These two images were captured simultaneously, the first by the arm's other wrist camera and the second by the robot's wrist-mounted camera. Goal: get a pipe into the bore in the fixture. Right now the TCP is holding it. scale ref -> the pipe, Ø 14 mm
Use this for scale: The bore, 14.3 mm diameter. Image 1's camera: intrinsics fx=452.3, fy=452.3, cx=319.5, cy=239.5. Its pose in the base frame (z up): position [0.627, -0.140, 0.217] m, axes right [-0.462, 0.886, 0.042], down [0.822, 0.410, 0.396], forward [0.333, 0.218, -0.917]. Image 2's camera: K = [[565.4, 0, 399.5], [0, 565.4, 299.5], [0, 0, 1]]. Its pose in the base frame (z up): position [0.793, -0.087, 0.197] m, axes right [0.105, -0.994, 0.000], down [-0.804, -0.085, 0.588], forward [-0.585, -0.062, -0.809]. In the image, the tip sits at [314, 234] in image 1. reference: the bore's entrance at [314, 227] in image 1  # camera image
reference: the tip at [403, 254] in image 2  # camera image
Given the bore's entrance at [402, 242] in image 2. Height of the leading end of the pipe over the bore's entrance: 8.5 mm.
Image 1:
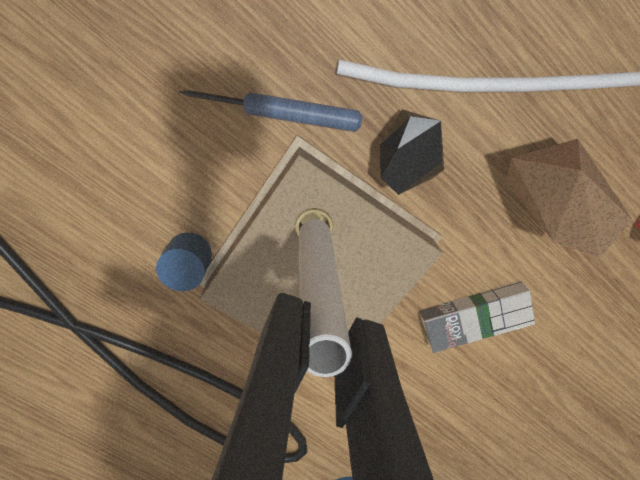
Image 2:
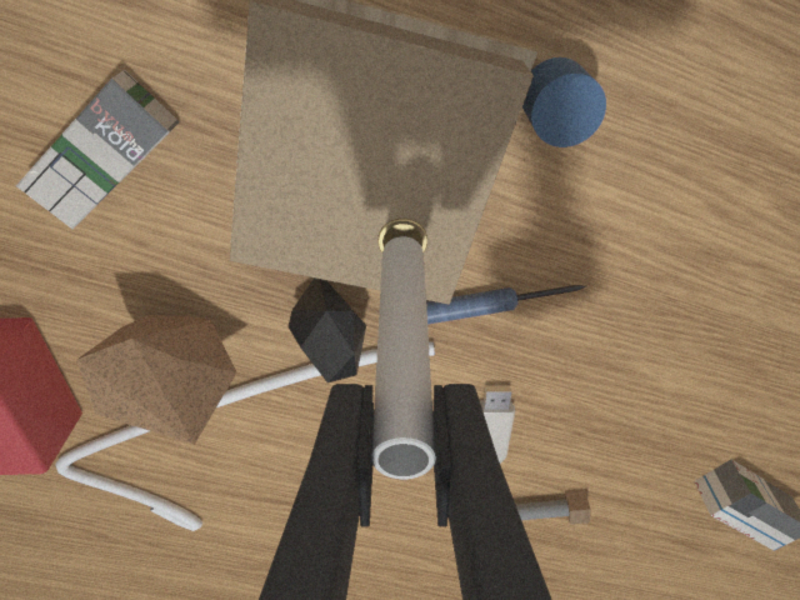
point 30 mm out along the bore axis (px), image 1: [316, 255]
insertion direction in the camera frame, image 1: [-0.04, -0.40, 0.92]
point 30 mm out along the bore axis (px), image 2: [403, 291]
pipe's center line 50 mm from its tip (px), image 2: [403, 352]
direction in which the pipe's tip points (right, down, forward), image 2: [0.00, -0.59, 0.81]
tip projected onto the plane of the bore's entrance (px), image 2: [402, 242]
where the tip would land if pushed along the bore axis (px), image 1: [314, 227]
